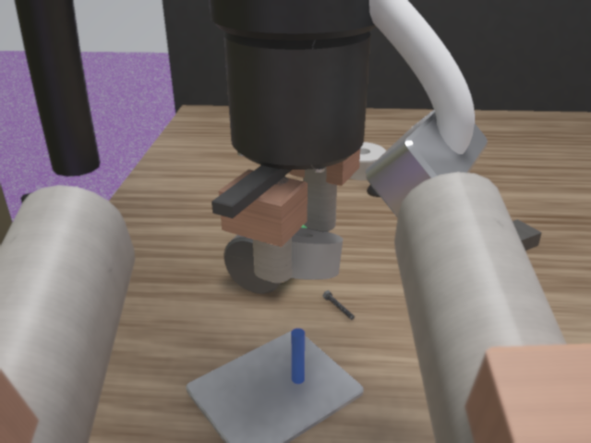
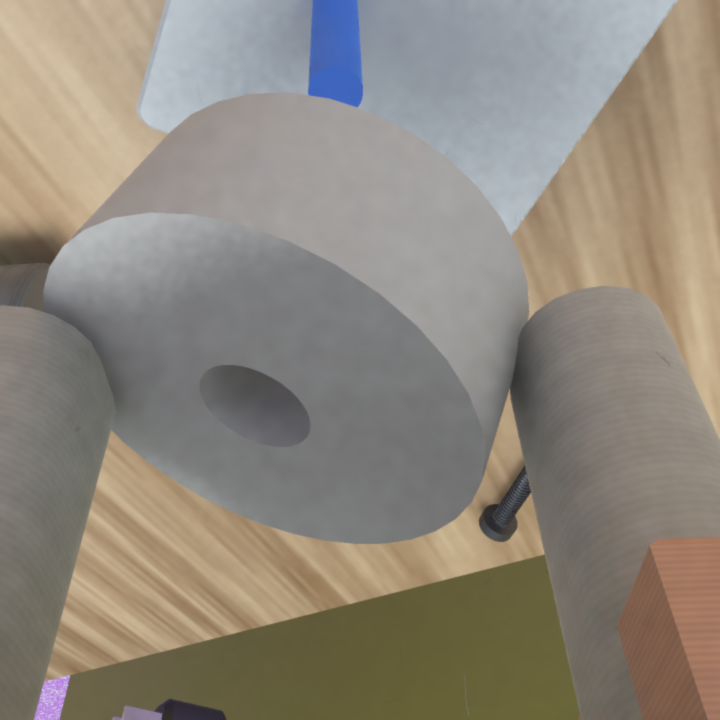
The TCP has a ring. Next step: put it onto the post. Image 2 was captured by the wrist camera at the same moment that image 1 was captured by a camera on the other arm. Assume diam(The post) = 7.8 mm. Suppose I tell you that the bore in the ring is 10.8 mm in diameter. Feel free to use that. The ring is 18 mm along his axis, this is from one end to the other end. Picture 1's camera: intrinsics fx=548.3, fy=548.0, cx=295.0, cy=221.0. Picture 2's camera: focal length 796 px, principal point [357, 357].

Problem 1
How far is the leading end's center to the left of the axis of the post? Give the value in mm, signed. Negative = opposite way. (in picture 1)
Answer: -0.6
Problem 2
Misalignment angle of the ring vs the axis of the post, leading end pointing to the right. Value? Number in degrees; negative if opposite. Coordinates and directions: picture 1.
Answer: -6
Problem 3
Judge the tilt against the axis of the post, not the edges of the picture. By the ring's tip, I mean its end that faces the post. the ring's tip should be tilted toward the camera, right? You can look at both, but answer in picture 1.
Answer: no
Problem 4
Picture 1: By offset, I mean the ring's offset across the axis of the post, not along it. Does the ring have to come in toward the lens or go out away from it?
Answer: in
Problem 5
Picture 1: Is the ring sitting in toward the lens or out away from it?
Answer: out
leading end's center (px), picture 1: [298, 268]
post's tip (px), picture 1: [298, 332]
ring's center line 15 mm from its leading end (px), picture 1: [302, 240]
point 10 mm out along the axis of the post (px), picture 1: [297, 318]
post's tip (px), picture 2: [335, 92]
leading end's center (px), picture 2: [326, 279]
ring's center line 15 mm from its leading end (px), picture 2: [267, 384]
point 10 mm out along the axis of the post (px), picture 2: [335, 126]
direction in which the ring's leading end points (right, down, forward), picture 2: [0.34, -0.70, 0.63]
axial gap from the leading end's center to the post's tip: 43.0 mm
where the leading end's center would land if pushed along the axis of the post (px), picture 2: [328, 91]
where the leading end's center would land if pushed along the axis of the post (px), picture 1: [299, 331]
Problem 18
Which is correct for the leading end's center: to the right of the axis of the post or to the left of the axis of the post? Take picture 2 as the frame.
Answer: left
